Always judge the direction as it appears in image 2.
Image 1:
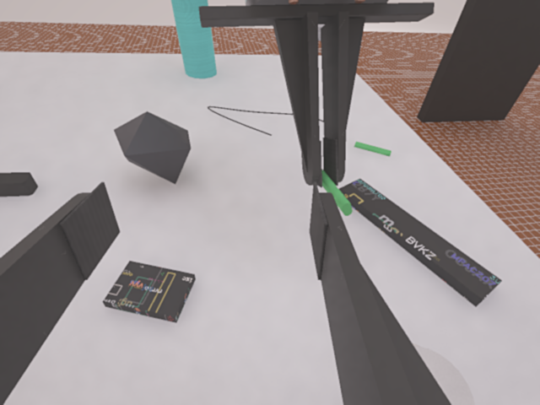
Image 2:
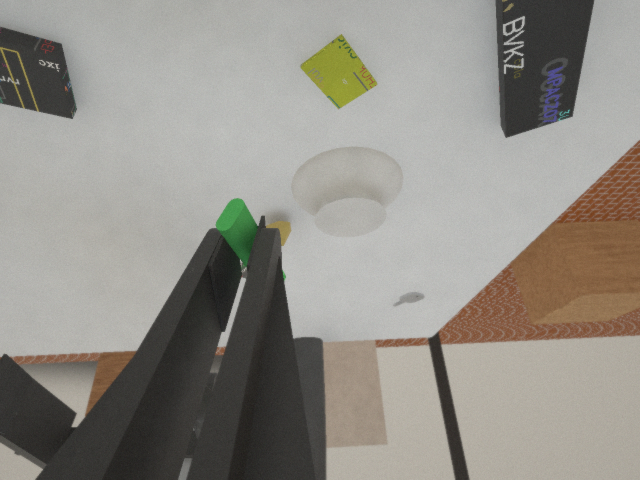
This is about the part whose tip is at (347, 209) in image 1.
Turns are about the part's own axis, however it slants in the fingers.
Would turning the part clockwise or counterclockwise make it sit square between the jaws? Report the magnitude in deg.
Counterclockwise, 23°
